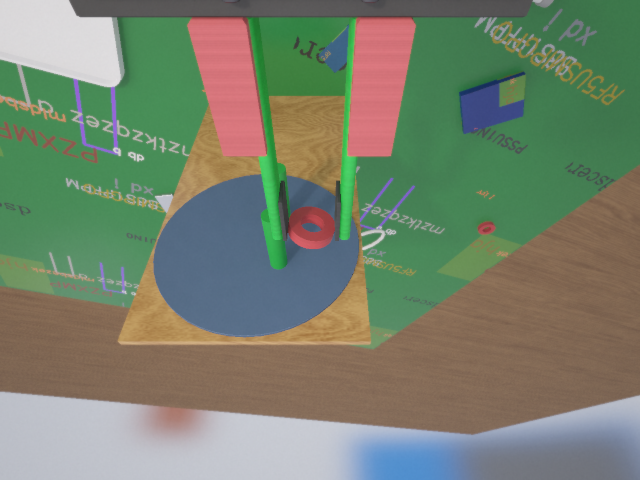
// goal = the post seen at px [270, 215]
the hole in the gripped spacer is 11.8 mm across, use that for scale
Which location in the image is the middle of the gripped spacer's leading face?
[310, 231]
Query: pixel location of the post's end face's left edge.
[260, 216]
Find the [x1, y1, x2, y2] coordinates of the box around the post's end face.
[260, 207, 281, 222]
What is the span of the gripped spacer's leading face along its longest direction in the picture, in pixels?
46 px
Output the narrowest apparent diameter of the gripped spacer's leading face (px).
34 px
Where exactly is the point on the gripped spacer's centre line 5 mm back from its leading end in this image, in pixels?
[312, 224]
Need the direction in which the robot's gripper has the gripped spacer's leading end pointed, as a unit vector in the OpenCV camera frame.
[-0.19, 0.63, 0.75]
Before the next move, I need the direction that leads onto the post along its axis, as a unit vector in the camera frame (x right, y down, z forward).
[0.00, 0.62, 0.78]
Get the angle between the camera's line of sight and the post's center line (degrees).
44°
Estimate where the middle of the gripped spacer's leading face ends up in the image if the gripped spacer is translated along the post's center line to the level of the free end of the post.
[310, 234]
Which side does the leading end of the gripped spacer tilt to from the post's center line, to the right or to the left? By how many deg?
left, 11°
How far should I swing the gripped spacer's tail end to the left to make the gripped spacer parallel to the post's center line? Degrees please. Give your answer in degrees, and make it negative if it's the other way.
+11
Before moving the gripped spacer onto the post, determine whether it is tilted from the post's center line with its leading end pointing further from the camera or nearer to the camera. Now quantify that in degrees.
0°
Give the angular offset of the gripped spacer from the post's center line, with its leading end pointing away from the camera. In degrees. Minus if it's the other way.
0
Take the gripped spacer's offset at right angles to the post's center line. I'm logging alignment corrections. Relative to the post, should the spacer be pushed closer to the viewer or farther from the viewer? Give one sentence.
It should be pushed farther from the viewer.
